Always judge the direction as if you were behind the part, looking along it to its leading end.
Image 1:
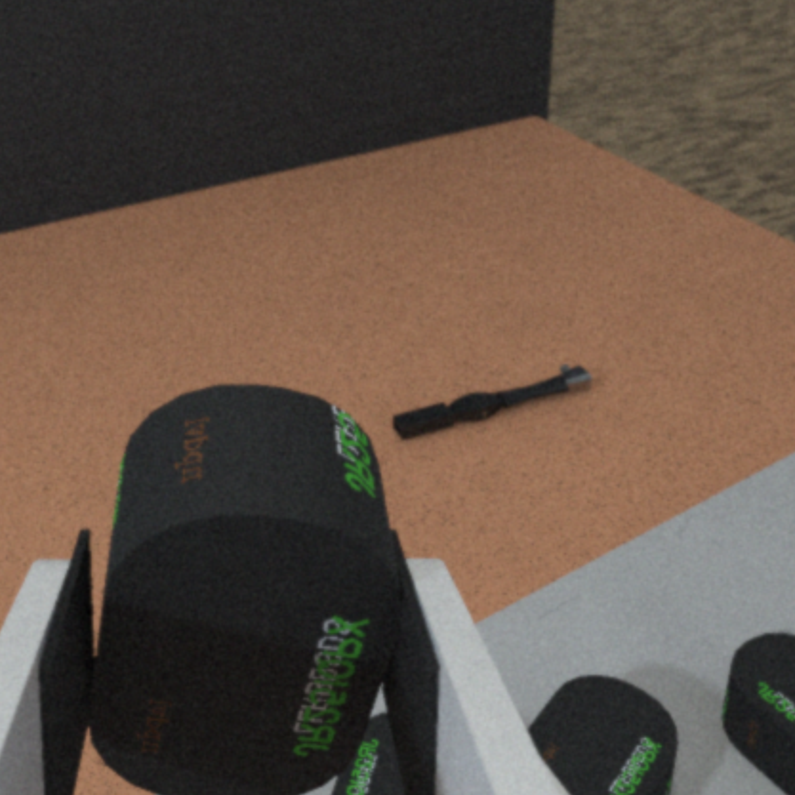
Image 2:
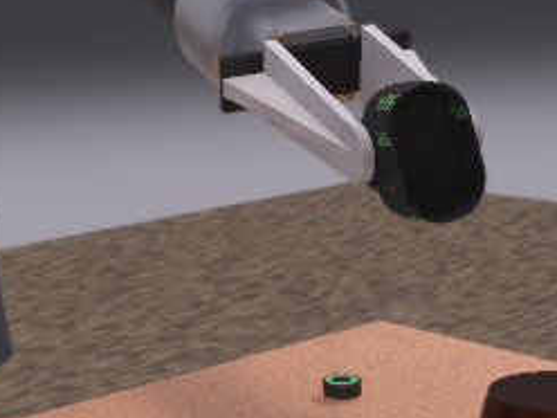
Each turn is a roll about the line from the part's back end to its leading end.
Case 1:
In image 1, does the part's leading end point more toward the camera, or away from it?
Away
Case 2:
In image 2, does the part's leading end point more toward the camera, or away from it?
Toward
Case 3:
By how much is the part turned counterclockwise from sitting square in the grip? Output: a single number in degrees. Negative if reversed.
-9
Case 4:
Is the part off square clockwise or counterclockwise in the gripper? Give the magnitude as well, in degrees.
Clockwise, 9°
